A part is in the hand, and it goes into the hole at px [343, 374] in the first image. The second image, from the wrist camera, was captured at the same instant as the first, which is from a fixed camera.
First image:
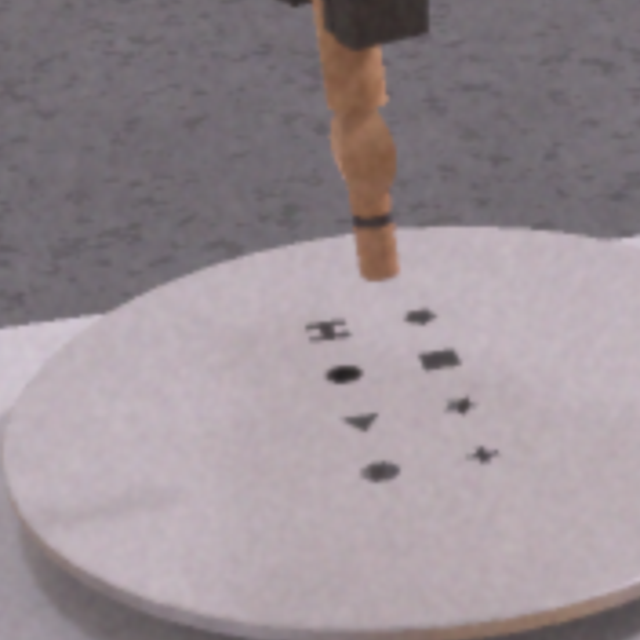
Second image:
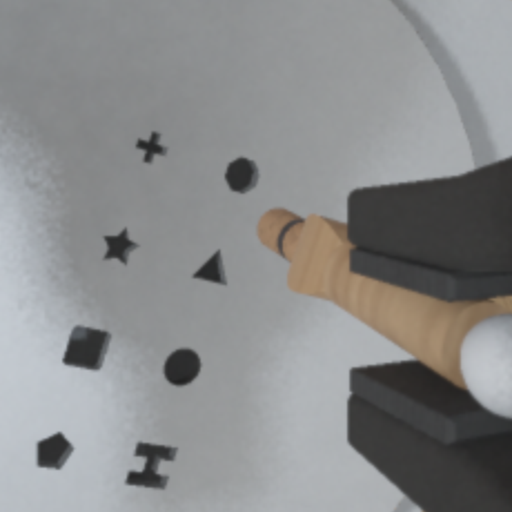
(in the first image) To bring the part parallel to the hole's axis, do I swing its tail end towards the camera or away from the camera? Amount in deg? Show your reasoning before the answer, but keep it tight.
Tip at (380, 274)
20 mm back along its center line: (359, 121)
If it were straight, that would be at (364, 124)
The difference has a component of 4.2 px away from the camera
At about 3.02 px/mm, that's 4.2 / 3.02 = 1.4 mm
Its tail end leans asin(1.4 / 20) = 4° that way, so its tip points towards the camera
Final answer: towards, 4 deg
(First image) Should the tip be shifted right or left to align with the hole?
left
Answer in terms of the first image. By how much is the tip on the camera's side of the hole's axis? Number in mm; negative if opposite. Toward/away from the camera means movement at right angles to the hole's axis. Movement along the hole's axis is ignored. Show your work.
The first image: tip at (380, 274), hole at (343, 374)
The second image: tip at (276, 227), hole at (182, 367)
Let g be the gap along the axis, d the offset away from the first image's camera, and s the offset to the right in the first image
s ≈ 6.5 mm
In the first image it looks 12.3 mm out along the axis: 0.89 g + 0.46 d - 0.01 s = 12.3
In the second image it looks -19.6 mm across the axis (down is positive): 0.93 d + 0.36 s = -19.6
Solving: g = 26.1 mm, d = -23.6 mm
Final answer: 23.6
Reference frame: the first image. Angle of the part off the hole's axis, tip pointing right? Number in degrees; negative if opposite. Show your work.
Tip at (380, 274)
20 mm back along its center line: (359, 121)
If it were straight, that would be at (364, 124)
The difference has a component of 4.3 px left
At about 8.01 px/mm, that's 4.3 / 8.01 = 0.5 mm
Its tail end leans asin(0.5 / 20) = 1° that way, so its tip points right
Final answer: 1
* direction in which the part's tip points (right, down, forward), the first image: [0.07, 0.82, 0.57]
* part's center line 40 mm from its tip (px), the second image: (445, 325)
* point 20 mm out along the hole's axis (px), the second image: (227, 408)
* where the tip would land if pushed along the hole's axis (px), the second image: (210, 203)
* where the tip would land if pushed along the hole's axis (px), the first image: (398, 449)
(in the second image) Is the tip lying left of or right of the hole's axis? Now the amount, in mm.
right, 4.5 mm
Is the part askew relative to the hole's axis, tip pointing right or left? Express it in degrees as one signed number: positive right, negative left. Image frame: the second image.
0
